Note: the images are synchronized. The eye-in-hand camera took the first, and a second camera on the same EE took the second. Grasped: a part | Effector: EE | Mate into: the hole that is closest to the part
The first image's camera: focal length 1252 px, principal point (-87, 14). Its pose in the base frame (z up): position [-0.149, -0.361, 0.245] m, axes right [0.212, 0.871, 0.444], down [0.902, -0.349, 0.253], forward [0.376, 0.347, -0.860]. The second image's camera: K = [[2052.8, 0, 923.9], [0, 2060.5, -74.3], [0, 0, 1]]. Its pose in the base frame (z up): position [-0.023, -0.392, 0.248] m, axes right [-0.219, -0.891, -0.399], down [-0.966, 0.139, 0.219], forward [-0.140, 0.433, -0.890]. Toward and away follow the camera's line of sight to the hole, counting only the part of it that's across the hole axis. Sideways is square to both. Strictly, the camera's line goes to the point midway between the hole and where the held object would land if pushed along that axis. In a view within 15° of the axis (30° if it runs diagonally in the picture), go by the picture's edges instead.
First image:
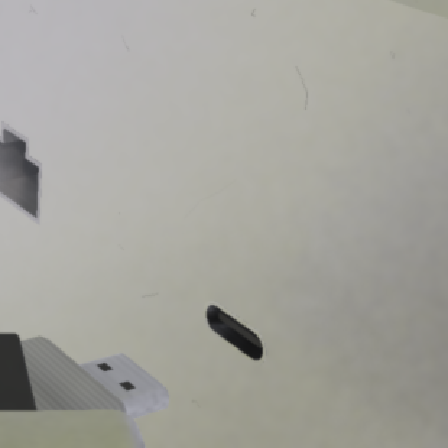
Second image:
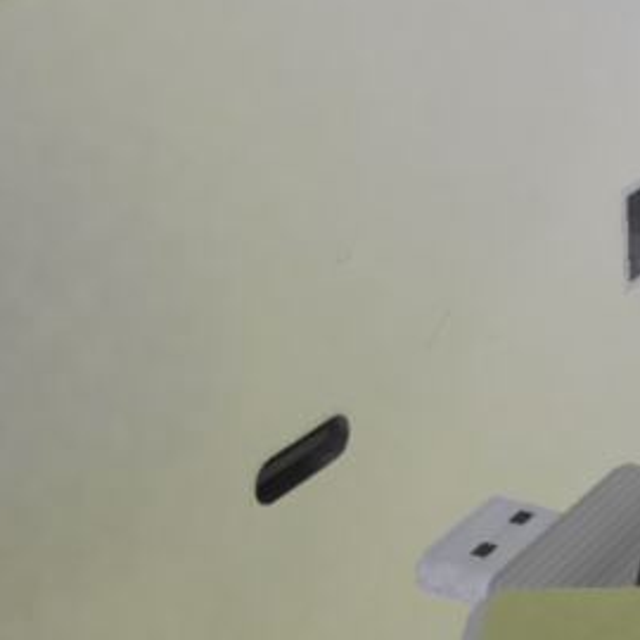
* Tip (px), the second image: (456, 540)
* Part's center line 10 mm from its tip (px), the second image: (604, 579)
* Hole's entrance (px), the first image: (234, 331)
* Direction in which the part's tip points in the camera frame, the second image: [-0.92, -0.10, 0.39]
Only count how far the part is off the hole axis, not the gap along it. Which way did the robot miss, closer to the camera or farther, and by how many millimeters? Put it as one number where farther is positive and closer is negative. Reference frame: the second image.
-2.7 mm
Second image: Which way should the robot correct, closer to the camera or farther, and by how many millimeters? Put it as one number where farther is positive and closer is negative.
+2.7 mm
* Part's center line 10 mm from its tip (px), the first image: (55, 405)
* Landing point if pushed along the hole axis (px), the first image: (257, 345)
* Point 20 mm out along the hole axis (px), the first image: (70, 379)
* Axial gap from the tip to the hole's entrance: 14.0 mm
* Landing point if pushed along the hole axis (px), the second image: (264, 490)
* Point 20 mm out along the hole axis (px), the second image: (578, 528)
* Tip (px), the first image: (144, 379)
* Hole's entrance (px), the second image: (303, 458)
